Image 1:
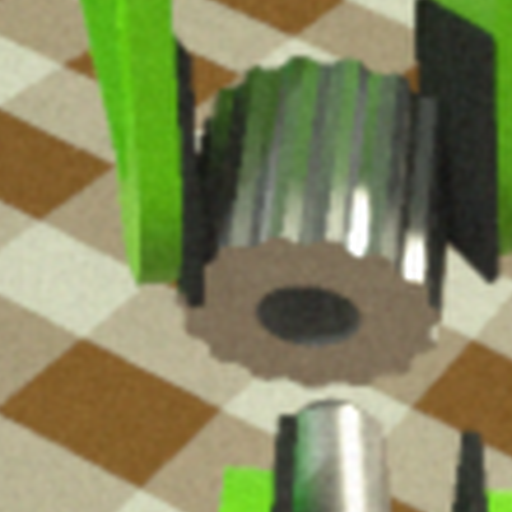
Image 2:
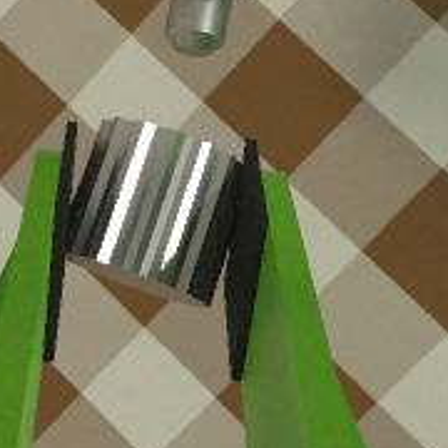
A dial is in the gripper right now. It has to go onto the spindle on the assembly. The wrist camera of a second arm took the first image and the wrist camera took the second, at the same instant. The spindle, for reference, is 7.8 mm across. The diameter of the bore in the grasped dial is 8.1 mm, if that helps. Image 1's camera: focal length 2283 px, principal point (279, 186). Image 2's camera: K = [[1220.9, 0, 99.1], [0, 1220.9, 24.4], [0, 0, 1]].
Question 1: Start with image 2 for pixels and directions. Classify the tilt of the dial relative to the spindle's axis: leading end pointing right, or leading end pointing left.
Right
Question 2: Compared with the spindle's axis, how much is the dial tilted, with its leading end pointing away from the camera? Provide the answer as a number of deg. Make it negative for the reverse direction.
0
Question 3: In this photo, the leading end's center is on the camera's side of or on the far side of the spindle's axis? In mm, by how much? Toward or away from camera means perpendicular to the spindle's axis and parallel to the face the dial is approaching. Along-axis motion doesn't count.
4.9 mm to the far side
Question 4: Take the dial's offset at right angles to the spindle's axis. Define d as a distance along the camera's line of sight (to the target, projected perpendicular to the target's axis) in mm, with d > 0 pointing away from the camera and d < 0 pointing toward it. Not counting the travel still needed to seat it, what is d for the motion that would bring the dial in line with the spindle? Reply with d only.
-4.9
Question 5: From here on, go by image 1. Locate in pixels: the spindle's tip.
(328, 415)
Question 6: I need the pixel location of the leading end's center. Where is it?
(308, 316)
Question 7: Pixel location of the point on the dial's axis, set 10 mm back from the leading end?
(320, 212)
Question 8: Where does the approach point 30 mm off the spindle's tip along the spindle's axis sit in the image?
(307, 89)
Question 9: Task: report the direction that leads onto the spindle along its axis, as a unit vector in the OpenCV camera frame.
[0.04, 0.80, -0.60]
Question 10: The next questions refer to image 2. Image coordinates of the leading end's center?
(176, 148)
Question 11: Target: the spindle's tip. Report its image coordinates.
(191, 51)
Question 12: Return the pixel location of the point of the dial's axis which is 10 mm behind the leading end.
(150, 222)
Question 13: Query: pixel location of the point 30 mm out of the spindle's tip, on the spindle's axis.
(148, 287)
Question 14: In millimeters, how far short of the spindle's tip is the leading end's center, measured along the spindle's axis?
11.7 mm
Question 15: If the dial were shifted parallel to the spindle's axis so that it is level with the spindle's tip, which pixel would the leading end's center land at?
(192, 62)
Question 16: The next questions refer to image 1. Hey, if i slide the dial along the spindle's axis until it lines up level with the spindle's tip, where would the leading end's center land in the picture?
(316, 449)
